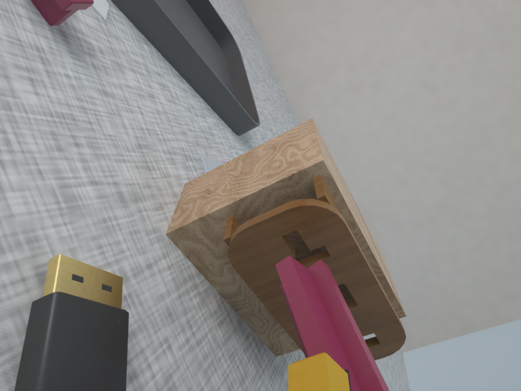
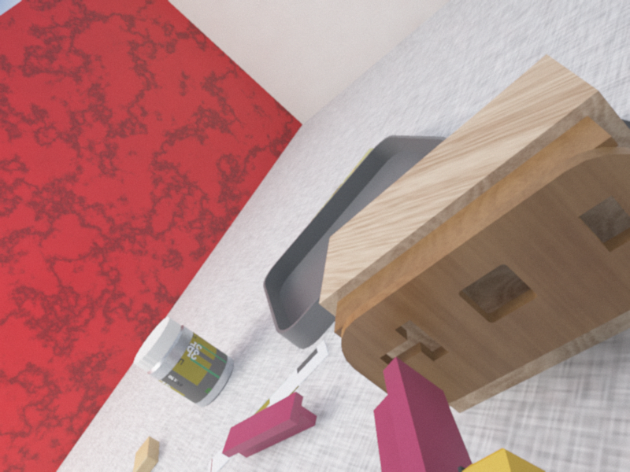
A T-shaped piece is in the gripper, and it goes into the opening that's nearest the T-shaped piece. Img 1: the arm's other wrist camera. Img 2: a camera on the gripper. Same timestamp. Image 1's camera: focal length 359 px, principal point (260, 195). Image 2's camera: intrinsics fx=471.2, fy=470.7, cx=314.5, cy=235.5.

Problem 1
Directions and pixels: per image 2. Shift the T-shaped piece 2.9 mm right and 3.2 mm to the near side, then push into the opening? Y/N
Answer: No. Swing the T-shaped piece's back end 6 deg left and 18 deg to the far side, pivoting on its tip. Roll it 7 deg clockwise, as seen from its back end. Then make that move, and slide it straight in.
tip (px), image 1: (295, 268)
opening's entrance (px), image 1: (299, 249)
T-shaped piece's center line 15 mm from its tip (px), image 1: (311, 308)
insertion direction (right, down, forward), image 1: [0.03, -0.55, 0.84]
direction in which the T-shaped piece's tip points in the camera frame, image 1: [-0.26, -0.65, 0.71]
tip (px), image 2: (399, 394)
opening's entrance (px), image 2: (407, 350)
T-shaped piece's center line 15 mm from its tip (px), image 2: (407, 427)
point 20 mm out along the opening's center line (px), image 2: (411, 405)
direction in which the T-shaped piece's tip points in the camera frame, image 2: [0.04, -0.24, 0.97]
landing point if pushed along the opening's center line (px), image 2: (398, 357)
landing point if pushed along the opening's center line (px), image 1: (293, 241)
